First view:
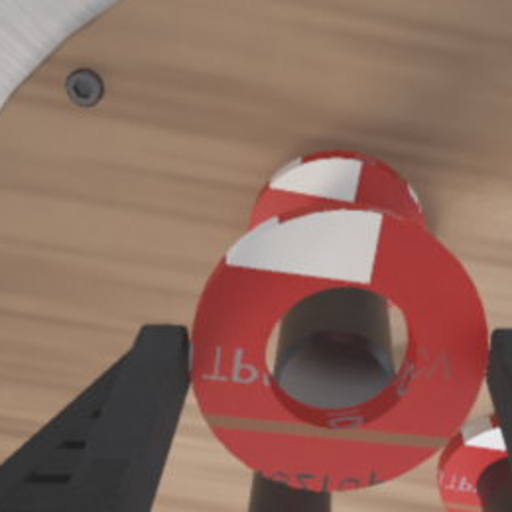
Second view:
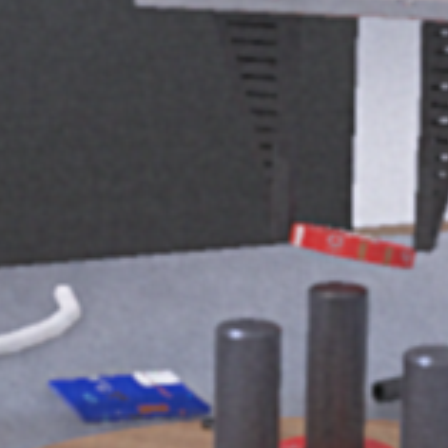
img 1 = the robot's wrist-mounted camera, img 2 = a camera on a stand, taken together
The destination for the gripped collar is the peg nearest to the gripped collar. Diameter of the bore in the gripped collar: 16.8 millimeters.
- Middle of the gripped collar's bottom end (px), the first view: [336, 343]
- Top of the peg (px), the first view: [334, 388]
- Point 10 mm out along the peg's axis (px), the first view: [333, 436]
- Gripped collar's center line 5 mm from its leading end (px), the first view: [342, 359]
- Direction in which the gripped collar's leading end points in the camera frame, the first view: [-0.12, -0.33, 0.94]
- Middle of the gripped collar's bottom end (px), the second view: [351, 256]
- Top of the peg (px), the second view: [338, 287]
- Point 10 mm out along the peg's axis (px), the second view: [339, 249]
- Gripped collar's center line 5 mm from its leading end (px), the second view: [355, 237]
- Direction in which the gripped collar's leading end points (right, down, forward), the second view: [-0.21, 0.97, 0.08]
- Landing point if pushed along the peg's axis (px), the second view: [350, 279]
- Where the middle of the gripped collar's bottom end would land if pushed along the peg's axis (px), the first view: [336, 317]
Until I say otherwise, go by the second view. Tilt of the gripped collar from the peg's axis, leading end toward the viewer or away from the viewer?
Toward
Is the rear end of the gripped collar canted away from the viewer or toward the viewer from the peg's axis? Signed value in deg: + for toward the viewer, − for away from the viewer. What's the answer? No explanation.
-9
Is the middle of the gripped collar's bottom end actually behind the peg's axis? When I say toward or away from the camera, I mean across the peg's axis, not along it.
Yes
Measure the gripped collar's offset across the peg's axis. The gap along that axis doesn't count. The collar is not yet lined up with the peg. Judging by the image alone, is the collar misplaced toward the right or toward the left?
Toward the right
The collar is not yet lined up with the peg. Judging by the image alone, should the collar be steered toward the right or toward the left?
Toward the left
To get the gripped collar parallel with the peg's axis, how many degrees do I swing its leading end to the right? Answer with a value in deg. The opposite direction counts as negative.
10
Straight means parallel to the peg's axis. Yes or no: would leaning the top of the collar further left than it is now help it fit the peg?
yes
